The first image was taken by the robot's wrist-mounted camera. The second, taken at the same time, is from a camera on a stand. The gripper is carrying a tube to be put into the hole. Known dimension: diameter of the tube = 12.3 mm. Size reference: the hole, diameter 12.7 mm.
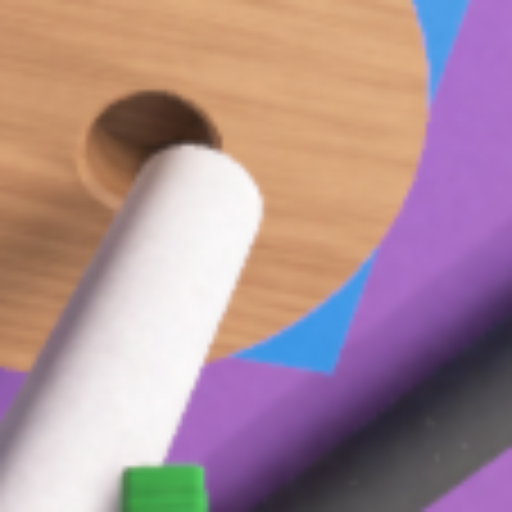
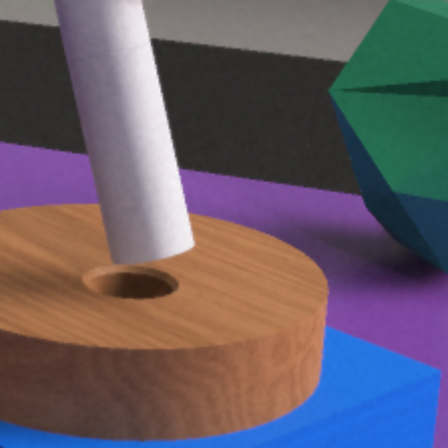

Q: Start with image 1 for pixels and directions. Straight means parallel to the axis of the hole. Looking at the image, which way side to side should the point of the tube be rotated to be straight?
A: Left
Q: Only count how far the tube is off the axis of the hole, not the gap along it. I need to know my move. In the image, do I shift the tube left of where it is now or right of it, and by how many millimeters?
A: Left of it, 4.3 mm
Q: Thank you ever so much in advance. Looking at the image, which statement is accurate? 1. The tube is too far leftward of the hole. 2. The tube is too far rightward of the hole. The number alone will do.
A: 2
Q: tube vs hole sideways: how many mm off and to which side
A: 4.3 mm, right
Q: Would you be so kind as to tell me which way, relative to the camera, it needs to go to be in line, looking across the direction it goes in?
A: Toward the camera
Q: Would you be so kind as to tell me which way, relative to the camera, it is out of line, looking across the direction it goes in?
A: Away from the camera
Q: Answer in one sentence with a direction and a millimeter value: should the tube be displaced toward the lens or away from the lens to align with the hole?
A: It should be displaced 1.9 mm toward the lens.
